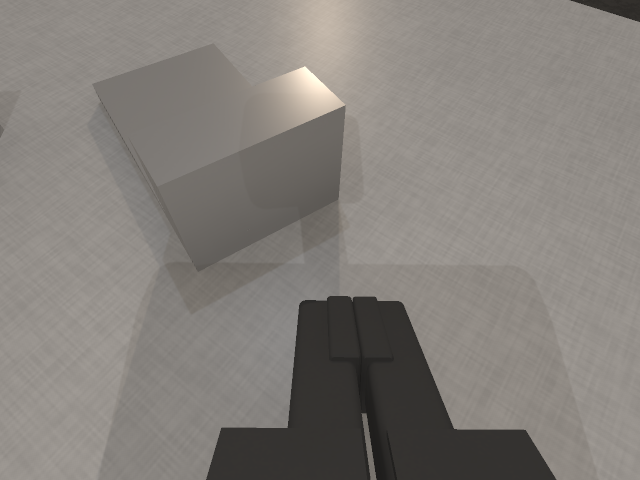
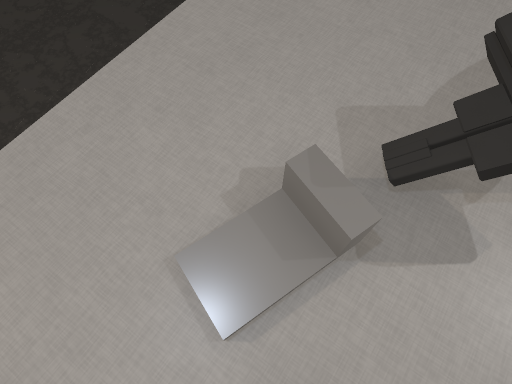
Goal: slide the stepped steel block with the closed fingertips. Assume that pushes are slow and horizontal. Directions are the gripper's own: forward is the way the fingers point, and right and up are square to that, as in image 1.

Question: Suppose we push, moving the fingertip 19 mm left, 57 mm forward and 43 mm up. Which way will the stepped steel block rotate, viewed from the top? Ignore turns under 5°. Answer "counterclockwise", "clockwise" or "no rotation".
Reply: counterclockwise

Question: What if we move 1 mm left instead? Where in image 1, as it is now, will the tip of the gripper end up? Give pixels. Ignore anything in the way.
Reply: (347, 320)

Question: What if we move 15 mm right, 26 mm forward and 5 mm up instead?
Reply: (389, 268)

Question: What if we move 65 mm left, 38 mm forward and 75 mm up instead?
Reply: (144, 46)
